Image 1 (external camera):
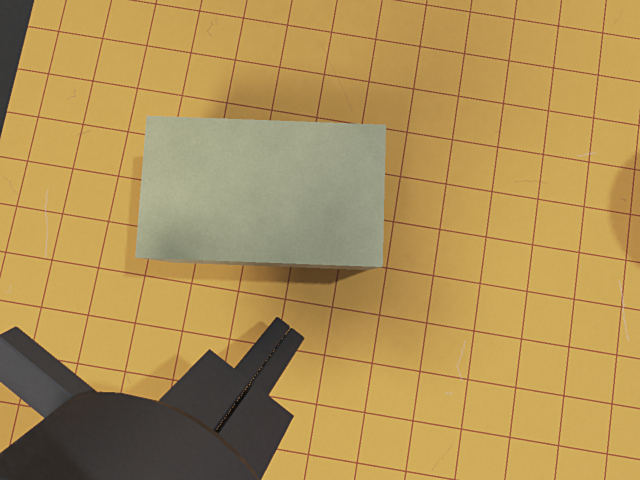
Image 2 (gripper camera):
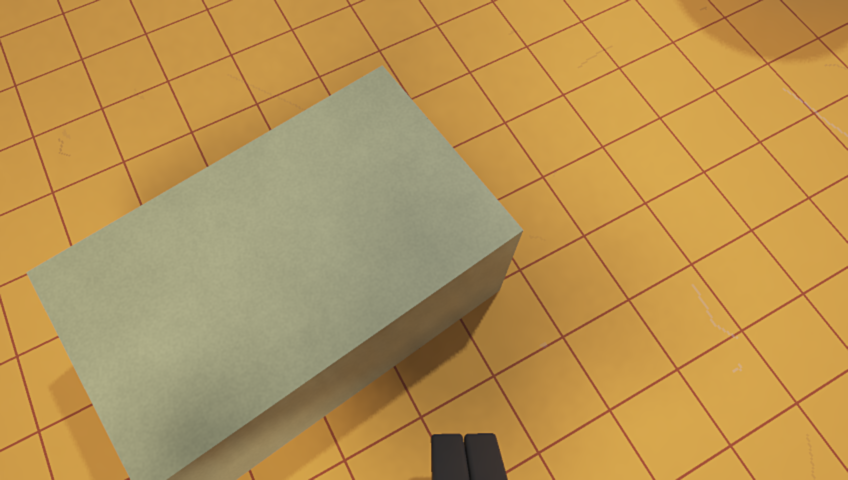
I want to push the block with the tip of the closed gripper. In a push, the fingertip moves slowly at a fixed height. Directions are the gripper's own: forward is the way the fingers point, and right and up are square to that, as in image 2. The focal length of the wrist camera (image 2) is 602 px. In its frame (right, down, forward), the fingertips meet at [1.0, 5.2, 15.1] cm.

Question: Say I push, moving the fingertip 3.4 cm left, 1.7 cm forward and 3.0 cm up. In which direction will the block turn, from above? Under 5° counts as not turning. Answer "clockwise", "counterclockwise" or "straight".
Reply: straight

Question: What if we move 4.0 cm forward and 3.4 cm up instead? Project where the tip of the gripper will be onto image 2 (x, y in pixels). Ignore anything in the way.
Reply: [453, 283]

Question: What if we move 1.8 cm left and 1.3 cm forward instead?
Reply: [394, 426]

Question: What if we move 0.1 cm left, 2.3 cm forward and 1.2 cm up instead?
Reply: [455, 370]
